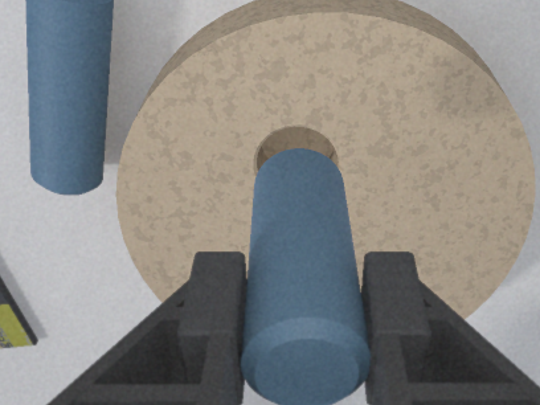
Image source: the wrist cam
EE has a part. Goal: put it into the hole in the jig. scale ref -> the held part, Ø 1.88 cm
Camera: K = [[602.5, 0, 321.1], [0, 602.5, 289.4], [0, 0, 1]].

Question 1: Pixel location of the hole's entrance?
(297,166)
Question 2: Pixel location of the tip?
(299,185)
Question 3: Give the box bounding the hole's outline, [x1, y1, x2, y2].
[256, 128, 338, 201]
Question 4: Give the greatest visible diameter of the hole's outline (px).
82
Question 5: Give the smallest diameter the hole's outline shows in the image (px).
73
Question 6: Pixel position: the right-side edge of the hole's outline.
(338,167)
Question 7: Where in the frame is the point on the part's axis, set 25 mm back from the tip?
(301,254)
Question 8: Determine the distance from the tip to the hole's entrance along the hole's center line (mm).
29.5
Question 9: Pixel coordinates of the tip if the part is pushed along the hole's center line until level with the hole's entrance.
(299,122)
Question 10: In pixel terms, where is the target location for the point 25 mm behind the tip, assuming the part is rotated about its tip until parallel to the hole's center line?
(298,257)
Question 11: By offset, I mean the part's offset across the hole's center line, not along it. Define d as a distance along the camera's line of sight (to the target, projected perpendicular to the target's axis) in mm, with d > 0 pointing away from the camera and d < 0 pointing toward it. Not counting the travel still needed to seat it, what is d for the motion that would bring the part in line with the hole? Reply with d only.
12.1
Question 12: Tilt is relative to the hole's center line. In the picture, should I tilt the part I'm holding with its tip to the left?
No
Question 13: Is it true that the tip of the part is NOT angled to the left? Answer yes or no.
no
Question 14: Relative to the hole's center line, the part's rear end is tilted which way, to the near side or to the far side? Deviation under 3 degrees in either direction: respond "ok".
ok
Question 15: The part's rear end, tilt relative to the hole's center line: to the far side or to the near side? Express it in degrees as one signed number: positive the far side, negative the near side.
-1
